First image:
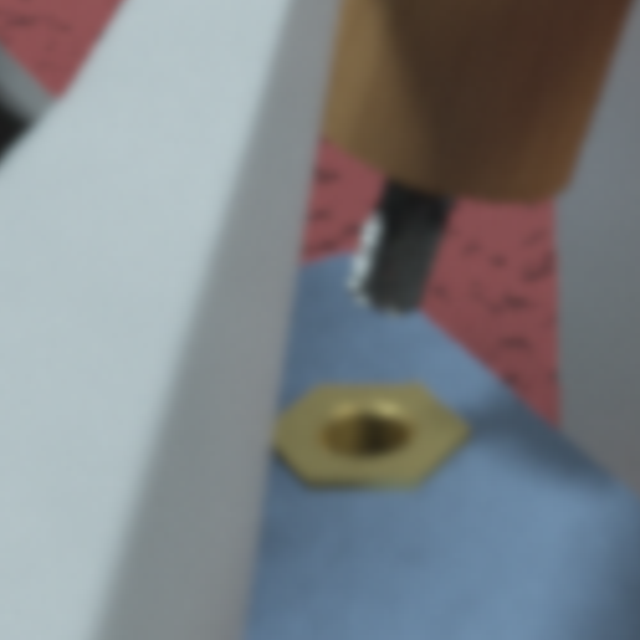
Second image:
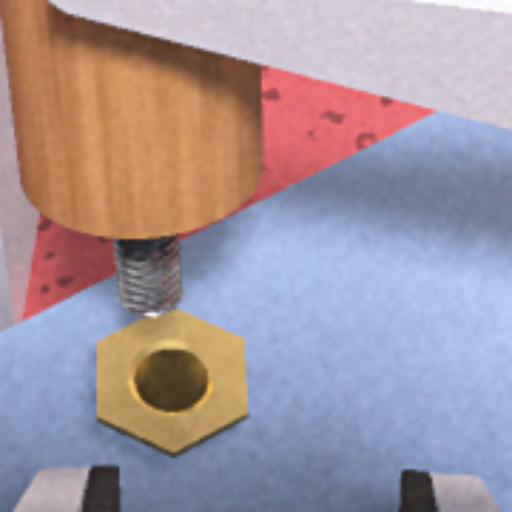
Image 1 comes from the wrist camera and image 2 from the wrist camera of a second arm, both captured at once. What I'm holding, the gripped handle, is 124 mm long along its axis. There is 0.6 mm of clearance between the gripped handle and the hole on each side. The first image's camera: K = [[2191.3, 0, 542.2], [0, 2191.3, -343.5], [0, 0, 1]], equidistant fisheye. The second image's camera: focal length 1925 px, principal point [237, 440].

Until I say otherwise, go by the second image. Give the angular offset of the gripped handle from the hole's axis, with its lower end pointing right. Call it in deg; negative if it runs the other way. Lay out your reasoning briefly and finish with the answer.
Lower end at [150, 298]
20 mm back along its center line: [137, 108]
If it were straight, that would be at [147, 162]
The difference has a component of 9.3 px left
At about 12.18 px/mm, that's 9.3 / 12.18 = 0.8 mm
Its back end leans asin(0.8 / 20) = 2° that way, so its lower end points right
Answer: 2

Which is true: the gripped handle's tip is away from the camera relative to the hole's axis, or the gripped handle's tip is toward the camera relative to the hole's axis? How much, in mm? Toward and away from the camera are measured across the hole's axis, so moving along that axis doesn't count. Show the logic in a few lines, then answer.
The second image: lower end at [150, 298], hole at [171, 376]
The first image: lower end at [383, 298], hole at [365, 429]
Let g be the gap along the axis, d the offset away from the second image's camera, and s the offset to the right in the second image
s ≈ -1.8 mm
In the second image it looks 7.1 mm out along the axis: 0.51 g + 0.86 d + 0.01 s = 7.1
In the first image it looks 10.0 mm out along the axis: 0.85 g - 0.05 d - 0.53 s = 10.0
Solving: g = 10.8 mm, d = 1.9 mm
Answer: 1.9 mm away

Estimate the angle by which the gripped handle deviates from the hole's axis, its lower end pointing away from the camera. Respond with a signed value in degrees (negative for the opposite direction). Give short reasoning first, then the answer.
If it were straight, the gripped handle would be seen about 33° from end-on
It's seen about 52° from end-on
Its back end leans 52 - 33 = 19° away from the camera, so its lower end points toward the camera
Answer: -19

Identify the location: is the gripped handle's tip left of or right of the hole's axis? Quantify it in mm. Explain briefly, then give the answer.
Lower end at [150, 298], hole at [171, 376]
Gap along the axis ≈ 10.8 mm
Pushed straight in, it lands at [152, 360]
Its miss has a component of 18.8 px left
Scale that way ≈ 10.54 px/mm
Offset = 18.8 / 10.54 = 1.8 mm
Answer: 1.8 mm left
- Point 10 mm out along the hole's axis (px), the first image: [358, 319]
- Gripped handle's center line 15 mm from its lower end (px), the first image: [441, 126]
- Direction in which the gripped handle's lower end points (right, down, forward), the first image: [-0.31, 0.94, 0.16]
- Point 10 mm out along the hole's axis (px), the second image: [171, 319]
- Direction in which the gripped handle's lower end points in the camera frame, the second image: [0.03, 0.74, 0.67]
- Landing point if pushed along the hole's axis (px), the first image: [390, 417]
